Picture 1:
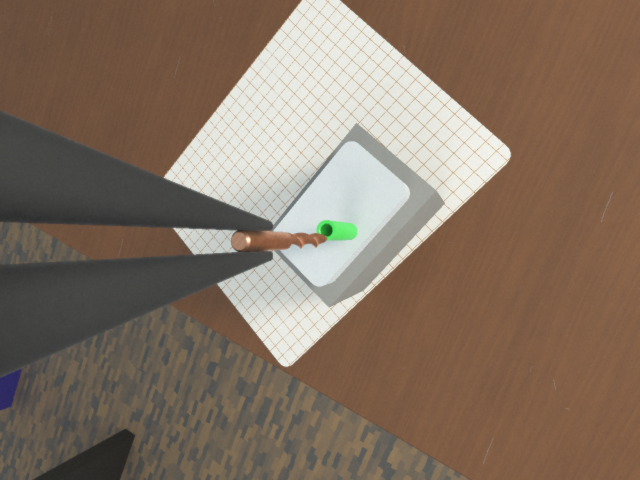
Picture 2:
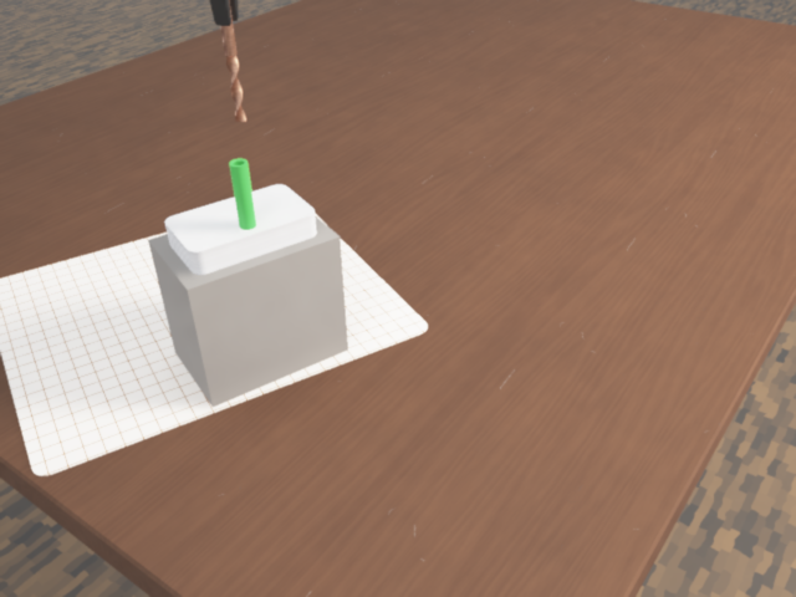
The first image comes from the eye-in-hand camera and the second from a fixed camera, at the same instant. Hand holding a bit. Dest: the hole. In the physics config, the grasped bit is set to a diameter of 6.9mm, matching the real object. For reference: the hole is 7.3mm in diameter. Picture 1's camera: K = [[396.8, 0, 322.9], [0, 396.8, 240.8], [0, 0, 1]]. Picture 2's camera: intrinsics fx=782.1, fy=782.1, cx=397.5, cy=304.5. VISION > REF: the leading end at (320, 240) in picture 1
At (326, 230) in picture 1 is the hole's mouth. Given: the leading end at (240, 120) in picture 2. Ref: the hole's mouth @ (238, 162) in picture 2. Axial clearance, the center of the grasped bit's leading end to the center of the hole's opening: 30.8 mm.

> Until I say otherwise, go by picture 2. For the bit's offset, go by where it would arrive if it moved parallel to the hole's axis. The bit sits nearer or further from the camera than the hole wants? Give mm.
Nearer, 9 mm.

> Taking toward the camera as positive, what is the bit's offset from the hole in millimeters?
9 mm
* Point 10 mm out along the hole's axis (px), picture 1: (319, 229)
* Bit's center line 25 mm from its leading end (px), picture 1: (299, 240)
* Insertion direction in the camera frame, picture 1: [0.35, -0.01, 0.94]
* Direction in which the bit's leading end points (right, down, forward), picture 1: [0.35, -0.01, 0.94]
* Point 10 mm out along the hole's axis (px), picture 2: (236, 147)
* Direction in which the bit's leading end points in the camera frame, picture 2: [0.02, 0.81, 0.59]
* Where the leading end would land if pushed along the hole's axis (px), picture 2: (247, 167)
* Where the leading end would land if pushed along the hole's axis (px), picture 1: (340, 240)

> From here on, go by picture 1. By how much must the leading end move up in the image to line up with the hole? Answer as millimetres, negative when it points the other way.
5
